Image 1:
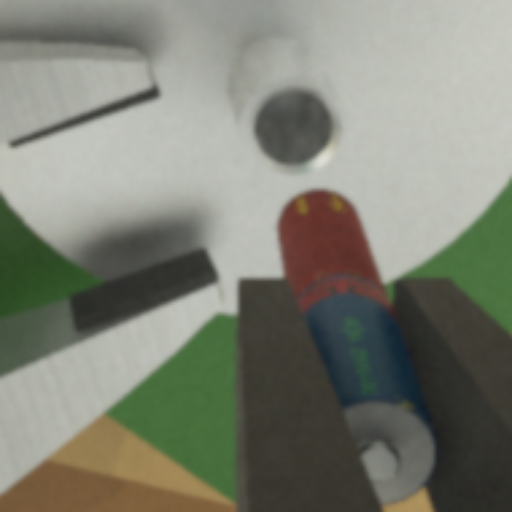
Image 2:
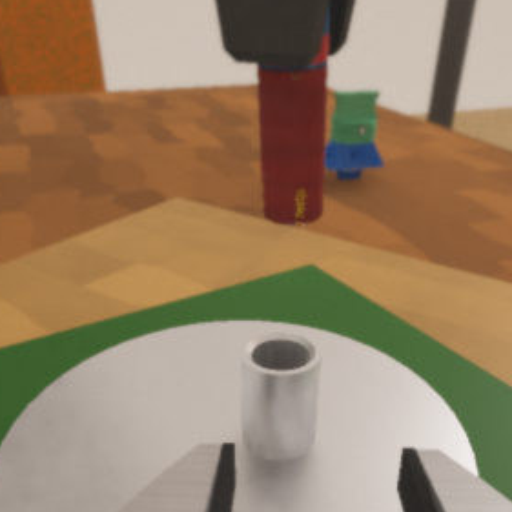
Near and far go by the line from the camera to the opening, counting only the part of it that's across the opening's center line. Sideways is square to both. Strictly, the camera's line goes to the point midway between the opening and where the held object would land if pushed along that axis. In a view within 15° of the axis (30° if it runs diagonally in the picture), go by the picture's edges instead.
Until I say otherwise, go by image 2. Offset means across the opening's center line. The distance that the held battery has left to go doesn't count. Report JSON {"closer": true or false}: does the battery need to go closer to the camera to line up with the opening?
{"closer": false}
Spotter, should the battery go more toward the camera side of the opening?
No
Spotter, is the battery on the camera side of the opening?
Yes
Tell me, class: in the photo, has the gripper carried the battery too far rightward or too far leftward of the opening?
It has carried it too far rightward.
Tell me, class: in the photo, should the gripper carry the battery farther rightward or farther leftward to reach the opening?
It should carry it farther leftward.
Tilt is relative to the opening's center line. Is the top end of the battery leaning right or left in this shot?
Left.
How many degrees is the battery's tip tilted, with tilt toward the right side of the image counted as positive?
2°
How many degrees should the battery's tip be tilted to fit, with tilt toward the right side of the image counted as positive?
-2°
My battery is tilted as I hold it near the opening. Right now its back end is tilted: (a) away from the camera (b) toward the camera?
b
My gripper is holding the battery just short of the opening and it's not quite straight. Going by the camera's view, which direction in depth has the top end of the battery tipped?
Toward the camera
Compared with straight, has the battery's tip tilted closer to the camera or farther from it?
Farther from the camera.
